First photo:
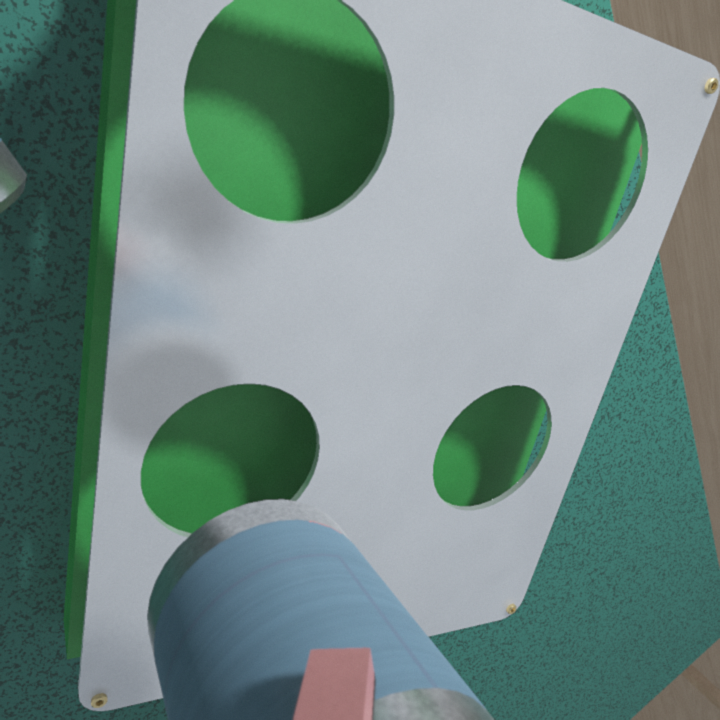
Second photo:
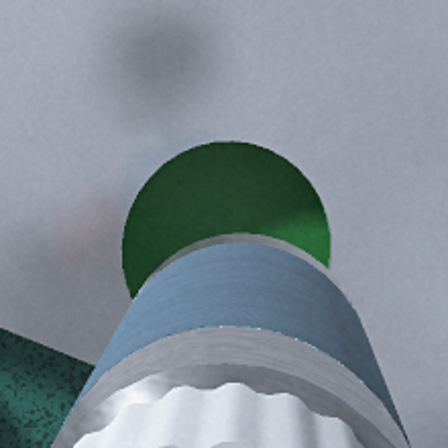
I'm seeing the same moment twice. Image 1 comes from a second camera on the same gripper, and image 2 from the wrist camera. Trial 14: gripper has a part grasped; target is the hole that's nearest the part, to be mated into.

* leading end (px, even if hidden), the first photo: [254, 589]
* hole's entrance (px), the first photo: [235, 465]
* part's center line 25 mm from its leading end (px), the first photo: [296, 675]
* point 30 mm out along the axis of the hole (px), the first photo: [272, 536]
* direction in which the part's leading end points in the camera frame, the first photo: [-0.44, -0.29, 0.85]
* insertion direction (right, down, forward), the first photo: [-0.44, -0.40, 0.80]
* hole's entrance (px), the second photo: [228, 248]
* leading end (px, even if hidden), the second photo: [243, 358]
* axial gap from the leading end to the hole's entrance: 42.7 mm
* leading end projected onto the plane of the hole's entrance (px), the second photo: [224, 286]
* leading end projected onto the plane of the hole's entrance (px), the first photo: [204, 475]
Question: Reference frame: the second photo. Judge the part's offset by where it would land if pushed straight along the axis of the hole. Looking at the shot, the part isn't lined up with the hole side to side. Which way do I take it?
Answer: Right
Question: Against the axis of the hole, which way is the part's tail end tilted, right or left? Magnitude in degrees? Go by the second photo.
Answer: left, 6°
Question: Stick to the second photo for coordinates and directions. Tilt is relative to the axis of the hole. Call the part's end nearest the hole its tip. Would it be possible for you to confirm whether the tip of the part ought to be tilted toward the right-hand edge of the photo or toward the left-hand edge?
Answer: It ought to be tilted toward the left-hand edge.
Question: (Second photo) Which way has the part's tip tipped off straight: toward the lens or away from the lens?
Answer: Away from the lens, by 3°.
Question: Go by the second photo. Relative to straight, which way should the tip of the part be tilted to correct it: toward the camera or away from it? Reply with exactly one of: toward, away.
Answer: toward
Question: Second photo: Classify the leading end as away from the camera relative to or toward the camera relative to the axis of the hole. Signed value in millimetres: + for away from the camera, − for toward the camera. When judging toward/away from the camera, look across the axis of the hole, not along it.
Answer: 7.7
